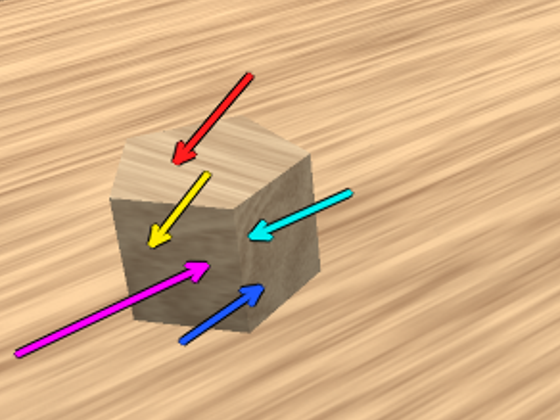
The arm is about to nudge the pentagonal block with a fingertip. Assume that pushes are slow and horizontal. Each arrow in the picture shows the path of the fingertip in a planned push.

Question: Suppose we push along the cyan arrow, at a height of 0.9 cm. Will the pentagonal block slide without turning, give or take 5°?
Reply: Yes.
